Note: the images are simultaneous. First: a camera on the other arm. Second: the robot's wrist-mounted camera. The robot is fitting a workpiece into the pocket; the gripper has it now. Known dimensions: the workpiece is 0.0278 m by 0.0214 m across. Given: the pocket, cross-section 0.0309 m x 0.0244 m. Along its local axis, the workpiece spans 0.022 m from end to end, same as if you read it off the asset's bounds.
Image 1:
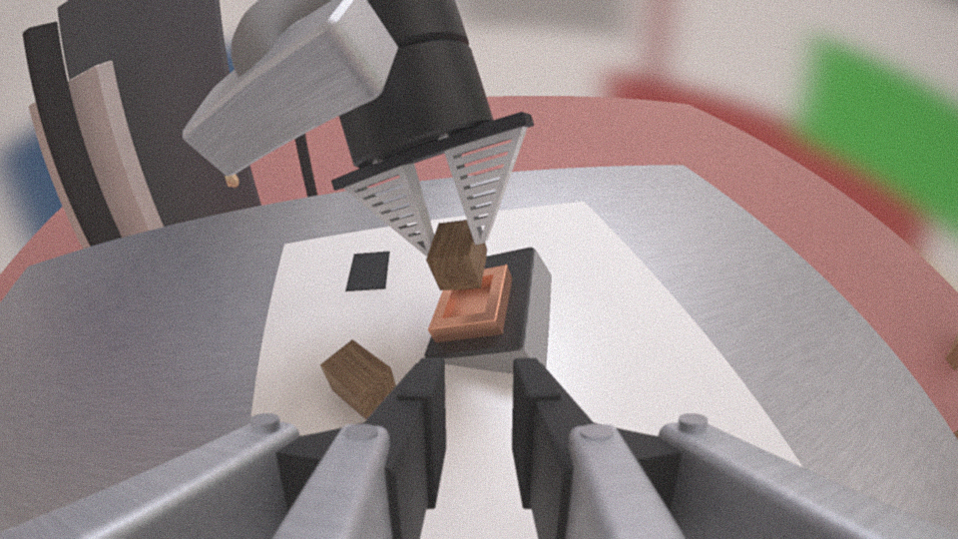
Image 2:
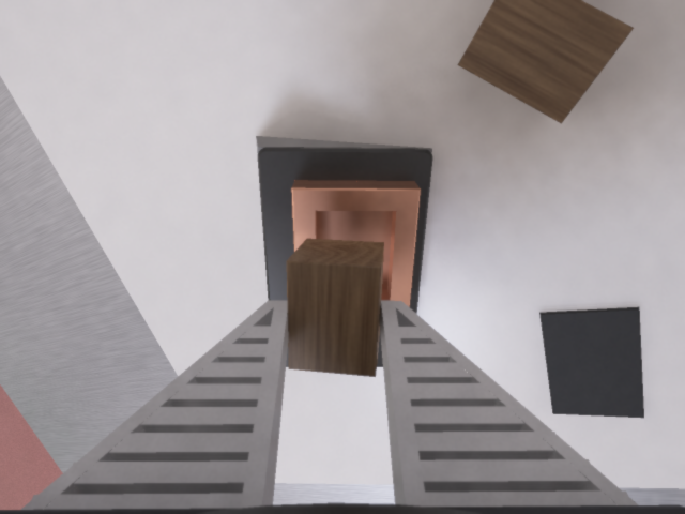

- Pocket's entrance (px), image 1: (468, 295)
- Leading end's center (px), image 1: (464, 270)
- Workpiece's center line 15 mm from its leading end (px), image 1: (456, 248)
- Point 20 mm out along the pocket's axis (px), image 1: (454, 266)
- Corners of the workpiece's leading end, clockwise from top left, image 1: (450, 253), (487, 250), (480, 288), (440, 291)
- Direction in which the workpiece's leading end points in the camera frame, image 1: [0.24, 0.70, 0.67]
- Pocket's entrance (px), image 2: (354, 257)
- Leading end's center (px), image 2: (344, 287)
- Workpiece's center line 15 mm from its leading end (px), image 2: (336, 308)
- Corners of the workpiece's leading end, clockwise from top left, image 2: (307, 238), (384, 242), (379, 334), (307, 329)
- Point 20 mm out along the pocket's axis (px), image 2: (357, 288)
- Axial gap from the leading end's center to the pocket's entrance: 15.3 mm
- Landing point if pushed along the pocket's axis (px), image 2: (343, 264)
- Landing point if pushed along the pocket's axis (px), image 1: (475, 291)
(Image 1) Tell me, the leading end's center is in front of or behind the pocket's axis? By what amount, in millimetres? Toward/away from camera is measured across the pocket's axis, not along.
0.5 mm behind
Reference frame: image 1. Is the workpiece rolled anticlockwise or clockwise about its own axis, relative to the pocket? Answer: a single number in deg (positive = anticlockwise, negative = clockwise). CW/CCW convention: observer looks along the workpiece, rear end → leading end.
0
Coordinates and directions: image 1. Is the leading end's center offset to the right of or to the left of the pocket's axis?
Right
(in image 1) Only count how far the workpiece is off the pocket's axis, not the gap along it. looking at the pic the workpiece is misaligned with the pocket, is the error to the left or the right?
to the right
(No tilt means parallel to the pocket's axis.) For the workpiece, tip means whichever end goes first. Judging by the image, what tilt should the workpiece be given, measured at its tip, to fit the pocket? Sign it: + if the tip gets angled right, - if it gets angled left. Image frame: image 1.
4°
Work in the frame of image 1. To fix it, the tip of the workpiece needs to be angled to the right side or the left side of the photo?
It needs to be angled to the right side.
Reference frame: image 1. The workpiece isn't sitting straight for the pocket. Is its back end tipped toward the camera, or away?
Toward
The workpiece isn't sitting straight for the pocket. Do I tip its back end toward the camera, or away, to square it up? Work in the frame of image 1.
Away
